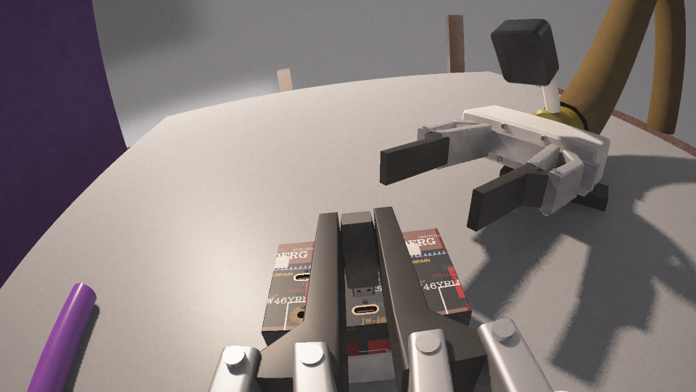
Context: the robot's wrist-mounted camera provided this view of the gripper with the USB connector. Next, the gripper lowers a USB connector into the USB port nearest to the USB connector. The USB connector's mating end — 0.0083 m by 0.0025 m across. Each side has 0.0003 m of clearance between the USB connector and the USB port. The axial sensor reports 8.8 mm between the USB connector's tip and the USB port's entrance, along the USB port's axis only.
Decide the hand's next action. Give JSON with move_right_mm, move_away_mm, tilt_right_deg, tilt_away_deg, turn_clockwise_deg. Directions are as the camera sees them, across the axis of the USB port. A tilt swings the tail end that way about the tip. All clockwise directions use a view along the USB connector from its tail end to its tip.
{"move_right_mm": 0.0, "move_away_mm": 0.1, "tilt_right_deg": 0, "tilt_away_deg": 0, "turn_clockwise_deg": 0}

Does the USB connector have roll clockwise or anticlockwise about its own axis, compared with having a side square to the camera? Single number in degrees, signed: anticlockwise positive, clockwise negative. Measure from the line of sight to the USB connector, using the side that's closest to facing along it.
0
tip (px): (364, 294)
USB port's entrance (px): (365, 309)
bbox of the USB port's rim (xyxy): [354, 305, 377, 313]
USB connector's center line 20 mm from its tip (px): (359, 252)
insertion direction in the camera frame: [0.10, 0.86, 0.49]
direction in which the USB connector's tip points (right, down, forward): [0.11, 0.86, 0.49]
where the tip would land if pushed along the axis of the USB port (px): (365, 309)
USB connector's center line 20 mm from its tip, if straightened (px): (360, 252)
